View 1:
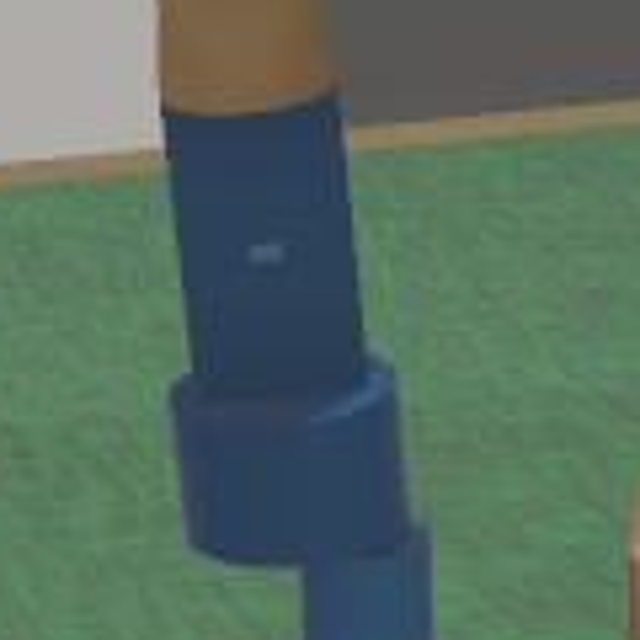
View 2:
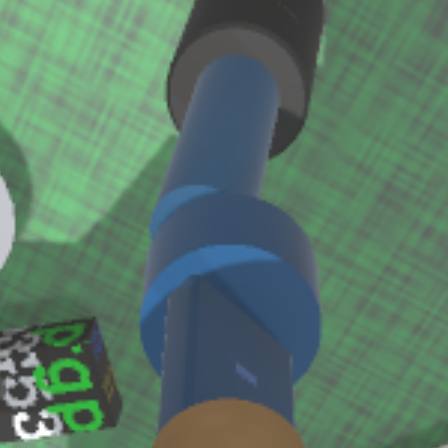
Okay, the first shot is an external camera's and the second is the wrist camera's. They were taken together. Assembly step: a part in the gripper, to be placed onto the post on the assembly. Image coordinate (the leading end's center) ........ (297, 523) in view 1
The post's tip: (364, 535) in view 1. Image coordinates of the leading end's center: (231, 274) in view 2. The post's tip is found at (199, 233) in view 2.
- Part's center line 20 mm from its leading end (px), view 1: (271, 289)
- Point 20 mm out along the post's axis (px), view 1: (357, 294)
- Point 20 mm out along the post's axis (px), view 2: (174, 325)
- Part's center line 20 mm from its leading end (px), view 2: (230, 370)
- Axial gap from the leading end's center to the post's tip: 1.0 mm
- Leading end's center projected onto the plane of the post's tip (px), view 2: (232, 270)
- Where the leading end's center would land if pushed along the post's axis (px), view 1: (298, 535)
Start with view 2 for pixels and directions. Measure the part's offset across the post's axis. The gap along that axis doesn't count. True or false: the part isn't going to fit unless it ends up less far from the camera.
True
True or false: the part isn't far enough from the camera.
False
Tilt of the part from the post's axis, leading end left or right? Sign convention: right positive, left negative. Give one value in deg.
-5
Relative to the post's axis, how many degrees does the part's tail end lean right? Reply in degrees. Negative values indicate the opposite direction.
5
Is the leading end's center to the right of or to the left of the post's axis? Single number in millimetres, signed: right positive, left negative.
4.3
